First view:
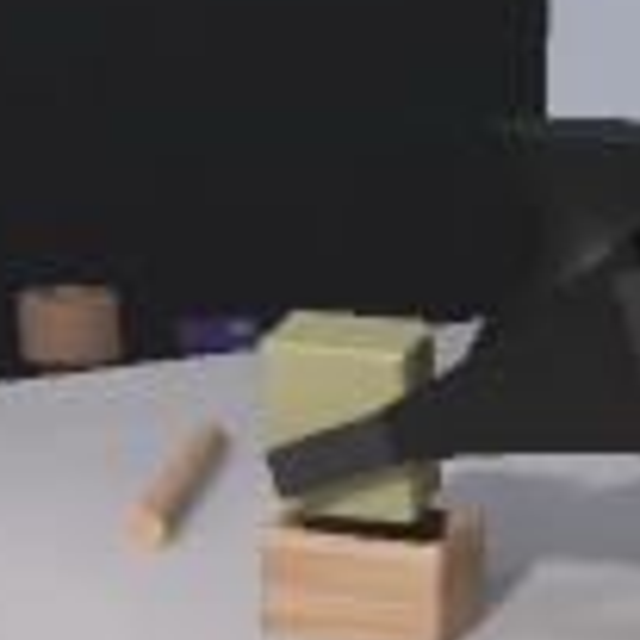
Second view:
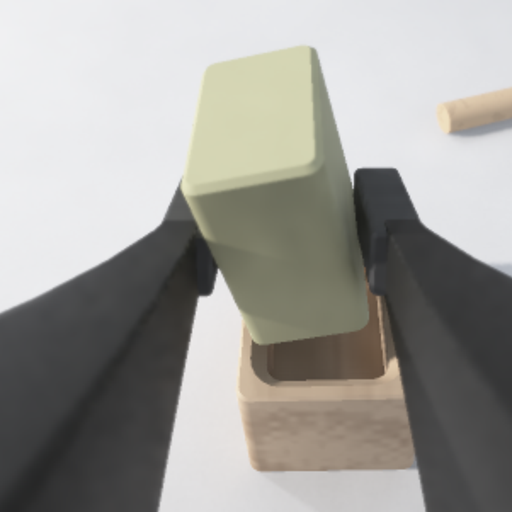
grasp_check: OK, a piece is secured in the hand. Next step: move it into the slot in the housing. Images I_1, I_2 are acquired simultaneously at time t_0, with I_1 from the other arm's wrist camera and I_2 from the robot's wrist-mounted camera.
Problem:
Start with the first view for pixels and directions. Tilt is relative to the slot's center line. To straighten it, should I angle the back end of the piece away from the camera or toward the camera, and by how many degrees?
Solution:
Away from the camera, 9.8 degrees
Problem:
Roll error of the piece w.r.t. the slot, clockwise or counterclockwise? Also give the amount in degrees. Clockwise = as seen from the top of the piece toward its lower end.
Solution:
Counterclockwise, 1.0 deg
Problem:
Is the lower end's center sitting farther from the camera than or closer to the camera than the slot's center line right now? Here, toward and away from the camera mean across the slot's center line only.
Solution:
Closer
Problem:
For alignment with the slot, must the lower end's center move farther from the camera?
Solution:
Yes
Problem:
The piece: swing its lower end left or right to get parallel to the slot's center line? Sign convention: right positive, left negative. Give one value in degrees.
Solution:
-3.6
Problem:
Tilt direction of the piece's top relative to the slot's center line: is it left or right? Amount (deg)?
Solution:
Left, 3.6 deg
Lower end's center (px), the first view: [359, 499]
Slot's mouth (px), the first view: [373, 520]
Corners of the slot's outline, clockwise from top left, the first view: [284, 524], [323, 500], [460, 516], [427, 540]
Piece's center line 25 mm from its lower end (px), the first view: [348, 357]
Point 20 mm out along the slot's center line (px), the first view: [372, 402]
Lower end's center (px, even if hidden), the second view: [308, 264]
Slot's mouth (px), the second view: [325, 290]
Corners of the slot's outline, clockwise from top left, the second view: [272, 226], [374, 223], [391, 370], [264, 372]
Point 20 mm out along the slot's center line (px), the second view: [320, 191]
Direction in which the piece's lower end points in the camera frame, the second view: [0.23, 0.79, 0.57]
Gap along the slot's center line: 3.9 mm
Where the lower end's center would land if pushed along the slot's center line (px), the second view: [310, 281]
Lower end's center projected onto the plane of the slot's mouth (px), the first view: [360, 522]
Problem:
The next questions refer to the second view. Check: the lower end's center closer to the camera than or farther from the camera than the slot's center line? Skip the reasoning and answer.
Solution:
Farther
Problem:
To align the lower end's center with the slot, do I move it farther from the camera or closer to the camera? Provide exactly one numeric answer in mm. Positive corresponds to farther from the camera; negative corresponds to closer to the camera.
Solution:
-1.6
